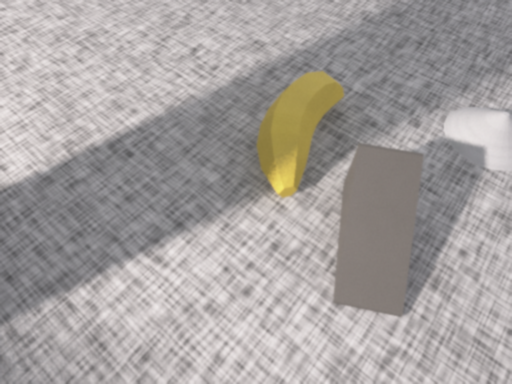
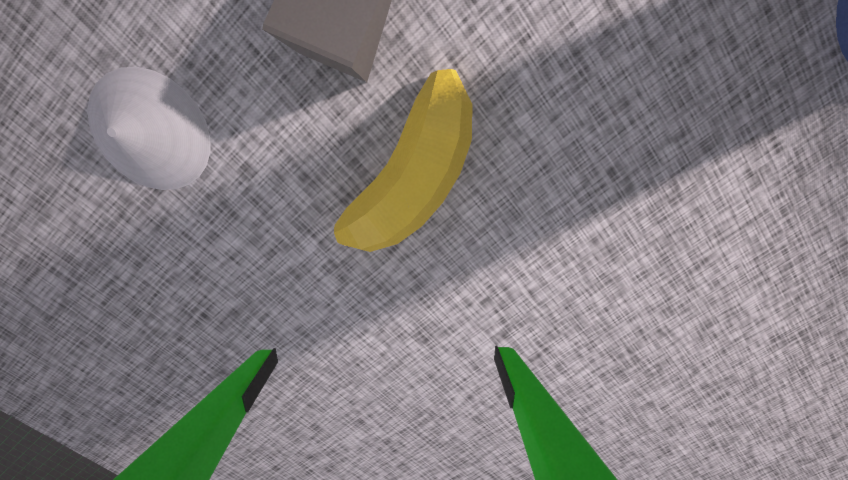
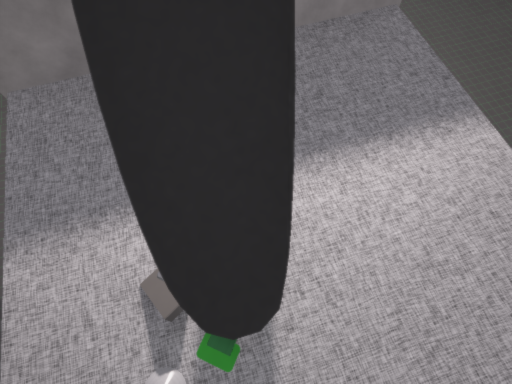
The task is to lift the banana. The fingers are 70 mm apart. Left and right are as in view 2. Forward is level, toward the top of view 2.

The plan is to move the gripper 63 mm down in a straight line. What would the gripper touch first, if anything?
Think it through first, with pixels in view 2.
Path of the gripper's tip: [386, 353] to [397, 270]
Height above the table: 95 mm to 32 mm
Nothing is in the way.
Answer: Nothing
